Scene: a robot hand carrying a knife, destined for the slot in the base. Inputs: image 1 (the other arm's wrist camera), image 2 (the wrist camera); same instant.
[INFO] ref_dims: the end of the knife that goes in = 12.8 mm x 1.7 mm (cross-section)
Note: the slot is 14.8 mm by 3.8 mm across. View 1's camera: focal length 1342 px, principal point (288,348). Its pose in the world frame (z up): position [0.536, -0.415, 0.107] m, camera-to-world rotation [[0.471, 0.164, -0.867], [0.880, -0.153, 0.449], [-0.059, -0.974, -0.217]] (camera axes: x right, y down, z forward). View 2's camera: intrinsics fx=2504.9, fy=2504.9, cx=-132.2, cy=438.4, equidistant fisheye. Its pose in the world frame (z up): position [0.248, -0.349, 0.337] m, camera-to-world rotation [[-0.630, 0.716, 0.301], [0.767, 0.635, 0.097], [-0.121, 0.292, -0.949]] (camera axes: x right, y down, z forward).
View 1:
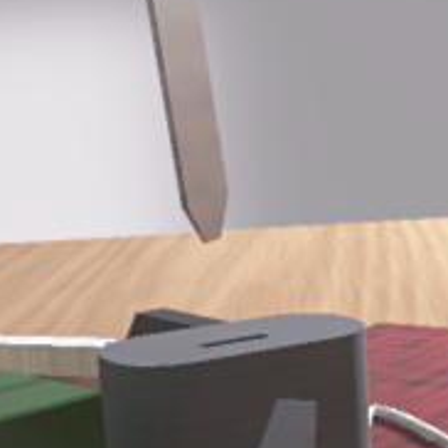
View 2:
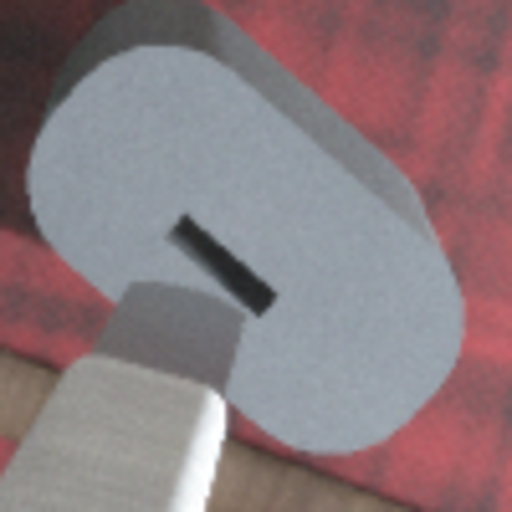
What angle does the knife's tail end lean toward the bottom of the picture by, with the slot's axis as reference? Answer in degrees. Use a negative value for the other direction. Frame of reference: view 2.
-3.7
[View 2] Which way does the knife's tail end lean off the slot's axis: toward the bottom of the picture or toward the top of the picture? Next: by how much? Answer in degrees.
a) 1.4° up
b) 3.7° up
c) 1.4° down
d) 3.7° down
b
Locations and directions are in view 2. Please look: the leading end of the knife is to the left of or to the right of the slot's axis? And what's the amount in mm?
3.7 mm left
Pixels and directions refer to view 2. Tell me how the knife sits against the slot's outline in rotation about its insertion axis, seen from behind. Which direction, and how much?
Counterclockwise, 26.4 degrees
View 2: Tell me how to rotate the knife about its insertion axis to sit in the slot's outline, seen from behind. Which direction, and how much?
Clockwise, 26.4 degrees
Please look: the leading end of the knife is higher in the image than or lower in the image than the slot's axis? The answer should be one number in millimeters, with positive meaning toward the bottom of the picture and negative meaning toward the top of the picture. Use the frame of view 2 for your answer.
-1.7
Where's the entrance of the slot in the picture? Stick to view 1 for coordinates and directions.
(234,340)
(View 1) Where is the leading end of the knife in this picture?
(212,240)
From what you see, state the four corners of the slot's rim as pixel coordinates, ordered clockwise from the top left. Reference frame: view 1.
(197,344), (263,333), (271,336), (205,347)
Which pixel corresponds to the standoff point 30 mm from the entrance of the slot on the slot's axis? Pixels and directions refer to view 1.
(224,191)
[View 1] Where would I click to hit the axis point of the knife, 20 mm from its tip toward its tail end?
(195,139)
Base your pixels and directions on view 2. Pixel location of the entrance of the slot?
(222,266)
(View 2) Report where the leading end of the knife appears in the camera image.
(192,292)
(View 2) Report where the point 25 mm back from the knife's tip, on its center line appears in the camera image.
(174,335)
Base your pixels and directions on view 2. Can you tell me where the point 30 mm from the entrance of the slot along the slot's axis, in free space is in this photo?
(226,330)
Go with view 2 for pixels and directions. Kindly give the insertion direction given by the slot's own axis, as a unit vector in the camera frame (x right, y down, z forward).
[0.12, -0.29, 0.95]
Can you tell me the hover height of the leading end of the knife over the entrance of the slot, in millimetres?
20.8
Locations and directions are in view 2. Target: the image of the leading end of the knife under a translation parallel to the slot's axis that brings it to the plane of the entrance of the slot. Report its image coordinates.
(191,250)
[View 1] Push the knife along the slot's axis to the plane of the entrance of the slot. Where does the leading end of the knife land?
(219,344)
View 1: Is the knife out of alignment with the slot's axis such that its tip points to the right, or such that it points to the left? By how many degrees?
5.2° right
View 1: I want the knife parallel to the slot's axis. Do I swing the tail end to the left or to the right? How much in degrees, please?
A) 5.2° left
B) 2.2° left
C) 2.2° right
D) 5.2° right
D
